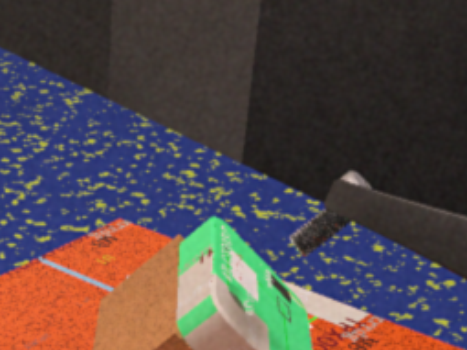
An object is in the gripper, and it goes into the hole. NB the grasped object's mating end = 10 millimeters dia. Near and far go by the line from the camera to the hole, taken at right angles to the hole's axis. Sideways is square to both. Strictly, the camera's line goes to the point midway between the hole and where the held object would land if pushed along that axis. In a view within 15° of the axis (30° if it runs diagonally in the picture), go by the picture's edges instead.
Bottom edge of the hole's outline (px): (249, 310)
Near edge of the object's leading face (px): (295, 248)
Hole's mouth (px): (240, 299)

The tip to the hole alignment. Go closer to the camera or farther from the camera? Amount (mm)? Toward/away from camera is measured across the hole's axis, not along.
Unclear from this view: somewhere between 1 mm closer and 9 mm farther. A closer look or another angle would help.
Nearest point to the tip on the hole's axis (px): (302, 250)
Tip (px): (298, 246)
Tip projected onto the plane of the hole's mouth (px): (236, 295)
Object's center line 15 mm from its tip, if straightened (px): (331, 220)
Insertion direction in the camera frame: [-0.70, 0.54, 0.47]

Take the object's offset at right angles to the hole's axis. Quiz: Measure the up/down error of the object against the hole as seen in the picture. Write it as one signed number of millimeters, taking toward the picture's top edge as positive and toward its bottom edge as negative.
+2 mm
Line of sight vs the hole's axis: 73 degrees
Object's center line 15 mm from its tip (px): (331, 220)
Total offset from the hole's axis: 2 mm
